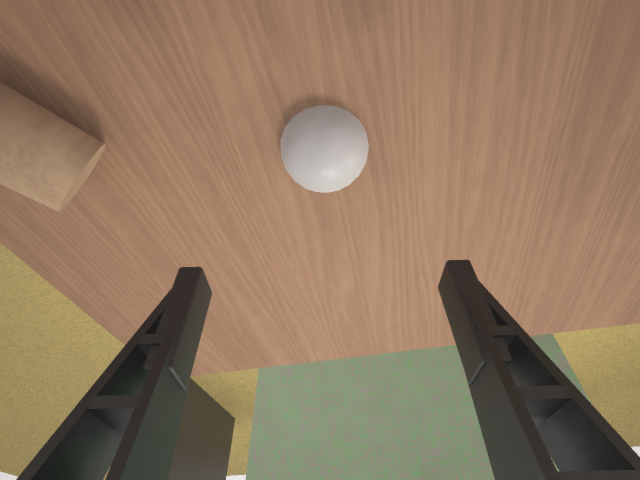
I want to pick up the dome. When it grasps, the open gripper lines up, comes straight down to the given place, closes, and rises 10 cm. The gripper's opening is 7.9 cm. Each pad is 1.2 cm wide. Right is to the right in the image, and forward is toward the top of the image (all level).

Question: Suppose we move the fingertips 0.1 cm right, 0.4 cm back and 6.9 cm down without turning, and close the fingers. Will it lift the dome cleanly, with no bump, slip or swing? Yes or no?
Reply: No

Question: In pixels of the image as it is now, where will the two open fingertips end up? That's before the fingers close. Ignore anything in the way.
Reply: (242, 175) and (404, 170)

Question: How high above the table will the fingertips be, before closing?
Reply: 2.2 cm

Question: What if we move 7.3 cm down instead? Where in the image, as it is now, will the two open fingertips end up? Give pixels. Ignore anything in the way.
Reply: (241, 164) and (403, 159)

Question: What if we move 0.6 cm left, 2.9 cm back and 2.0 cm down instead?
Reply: (219, 287) and (400, 282)

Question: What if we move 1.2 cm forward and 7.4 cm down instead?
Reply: (236, 140) and (405, 135)

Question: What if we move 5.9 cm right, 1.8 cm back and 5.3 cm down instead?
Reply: (362, 218) and (525, 214)
